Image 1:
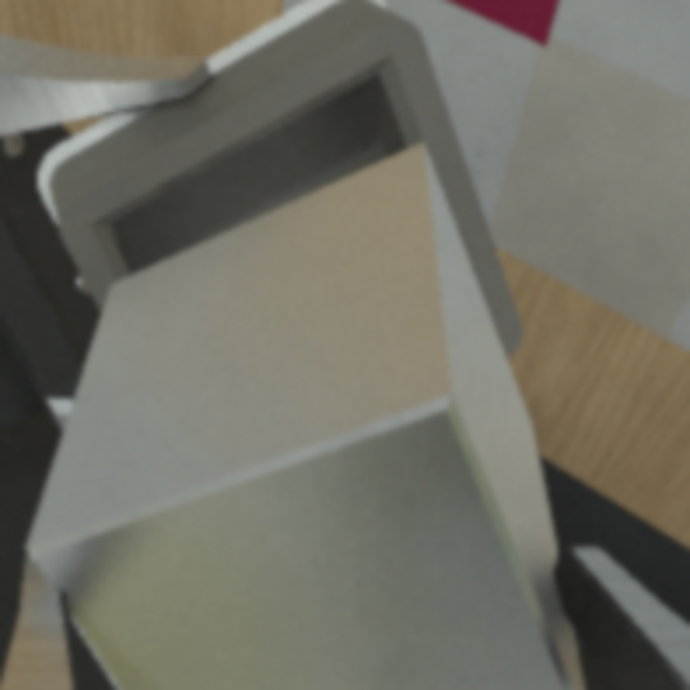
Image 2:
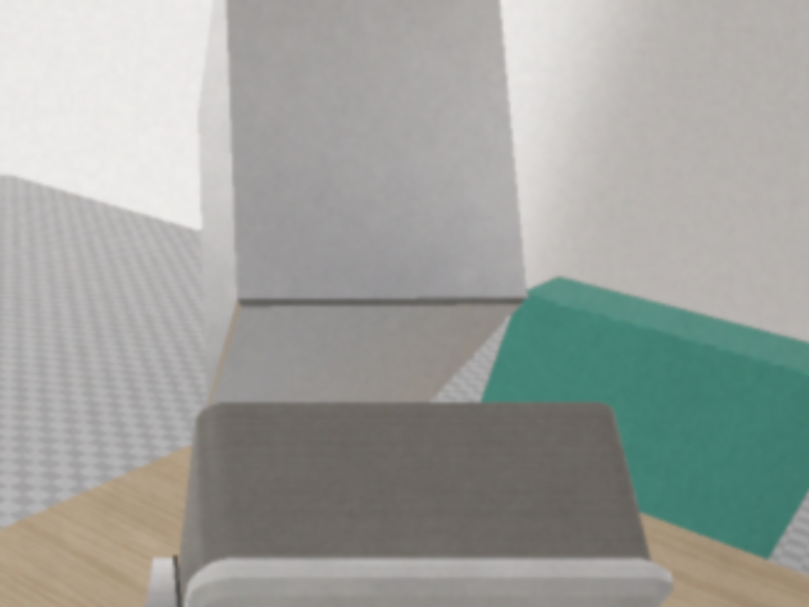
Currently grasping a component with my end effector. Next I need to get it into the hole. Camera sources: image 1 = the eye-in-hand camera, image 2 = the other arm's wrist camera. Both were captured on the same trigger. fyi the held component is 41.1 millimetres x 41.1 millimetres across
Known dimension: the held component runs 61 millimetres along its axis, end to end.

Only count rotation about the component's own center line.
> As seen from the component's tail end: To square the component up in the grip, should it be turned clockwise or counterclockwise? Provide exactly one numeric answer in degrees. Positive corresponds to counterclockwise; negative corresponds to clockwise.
-31.0
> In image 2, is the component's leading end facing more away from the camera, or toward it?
toward
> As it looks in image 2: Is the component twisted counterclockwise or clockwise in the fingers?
clockwise
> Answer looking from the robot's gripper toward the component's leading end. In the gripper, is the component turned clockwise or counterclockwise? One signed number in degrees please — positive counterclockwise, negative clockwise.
+31.0
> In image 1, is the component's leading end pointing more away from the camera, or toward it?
away
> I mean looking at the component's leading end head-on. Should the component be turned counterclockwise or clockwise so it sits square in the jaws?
counterclockwise
